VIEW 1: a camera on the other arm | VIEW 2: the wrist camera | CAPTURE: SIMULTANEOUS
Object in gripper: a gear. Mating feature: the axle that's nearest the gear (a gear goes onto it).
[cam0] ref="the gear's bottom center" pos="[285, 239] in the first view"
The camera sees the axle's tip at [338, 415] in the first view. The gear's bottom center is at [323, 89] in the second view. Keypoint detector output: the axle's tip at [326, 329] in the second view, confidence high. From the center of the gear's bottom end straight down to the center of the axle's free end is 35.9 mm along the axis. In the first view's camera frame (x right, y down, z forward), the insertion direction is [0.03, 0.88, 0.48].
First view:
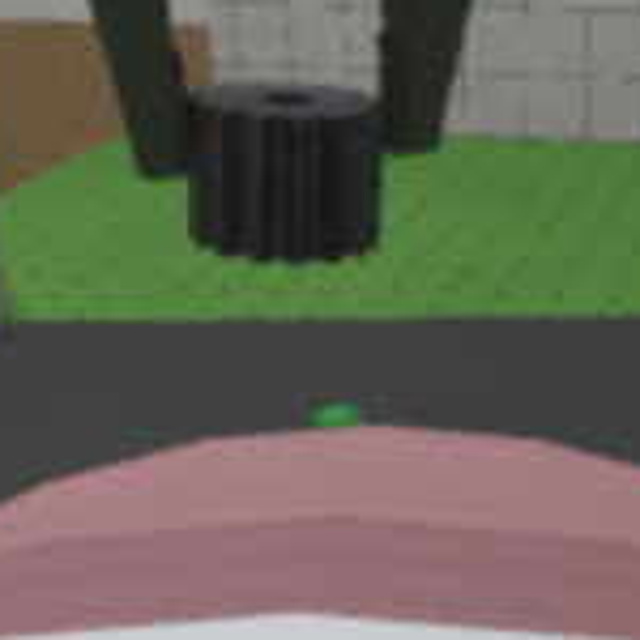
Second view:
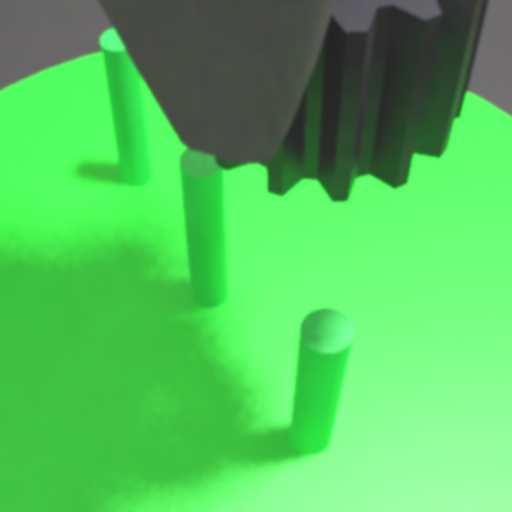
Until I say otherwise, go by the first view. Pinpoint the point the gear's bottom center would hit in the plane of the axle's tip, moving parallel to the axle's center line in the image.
[300, 436]
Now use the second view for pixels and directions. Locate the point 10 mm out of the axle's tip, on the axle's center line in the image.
[332, 291]
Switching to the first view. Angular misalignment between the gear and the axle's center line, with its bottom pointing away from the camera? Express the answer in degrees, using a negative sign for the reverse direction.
-1
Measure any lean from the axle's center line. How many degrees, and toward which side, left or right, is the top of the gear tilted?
5 degrees, right
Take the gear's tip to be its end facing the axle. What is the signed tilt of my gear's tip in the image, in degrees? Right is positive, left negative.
-5°
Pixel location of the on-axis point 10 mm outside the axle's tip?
[335, 364]
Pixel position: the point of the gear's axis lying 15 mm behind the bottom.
[286, 147]
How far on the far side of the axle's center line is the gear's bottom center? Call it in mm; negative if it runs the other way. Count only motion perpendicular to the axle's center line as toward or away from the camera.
-7.7
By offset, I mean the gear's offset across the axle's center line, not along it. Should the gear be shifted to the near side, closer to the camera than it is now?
No
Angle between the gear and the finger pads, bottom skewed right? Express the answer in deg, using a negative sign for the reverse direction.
-5
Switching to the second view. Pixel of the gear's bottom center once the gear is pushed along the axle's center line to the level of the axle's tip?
[306, 271]
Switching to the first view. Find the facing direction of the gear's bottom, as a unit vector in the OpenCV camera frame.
[-0.06, 0.89, 0.45]
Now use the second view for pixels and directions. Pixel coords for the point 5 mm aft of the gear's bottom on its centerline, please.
[325, 57]
